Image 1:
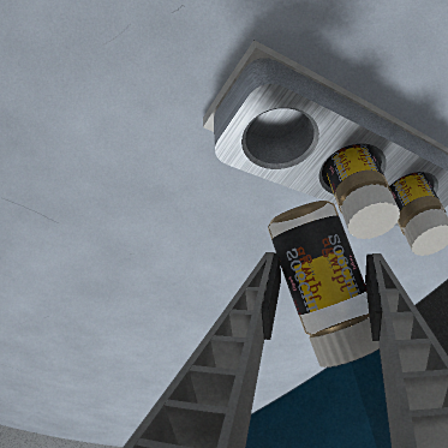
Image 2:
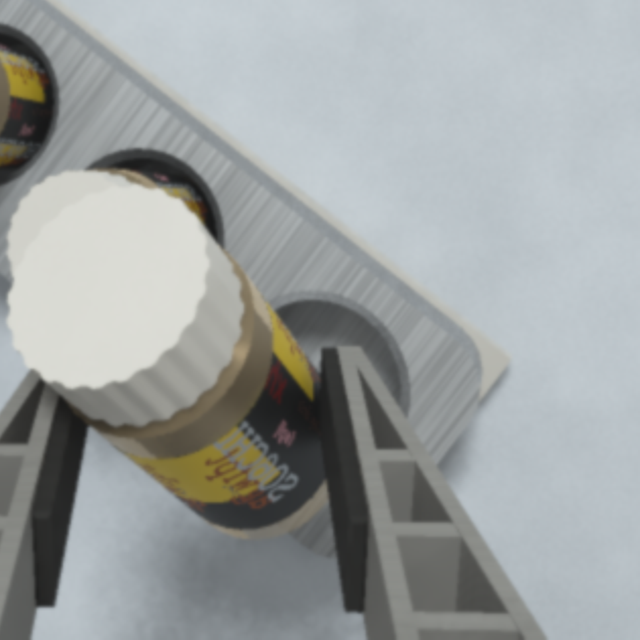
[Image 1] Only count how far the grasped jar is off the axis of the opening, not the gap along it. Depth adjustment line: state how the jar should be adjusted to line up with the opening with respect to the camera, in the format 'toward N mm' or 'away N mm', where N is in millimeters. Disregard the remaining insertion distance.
away 2 mm

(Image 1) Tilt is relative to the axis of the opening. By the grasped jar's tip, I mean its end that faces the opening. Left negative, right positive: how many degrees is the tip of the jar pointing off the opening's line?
-5°

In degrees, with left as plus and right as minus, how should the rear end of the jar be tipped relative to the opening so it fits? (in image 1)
+5°

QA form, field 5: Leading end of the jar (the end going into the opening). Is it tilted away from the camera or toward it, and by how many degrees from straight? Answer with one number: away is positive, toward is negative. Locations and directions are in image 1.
-30°

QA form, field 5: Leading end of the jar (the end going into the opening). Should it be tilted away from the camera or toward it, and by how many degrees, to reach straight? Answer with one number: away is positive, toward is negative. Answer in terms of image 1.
30°
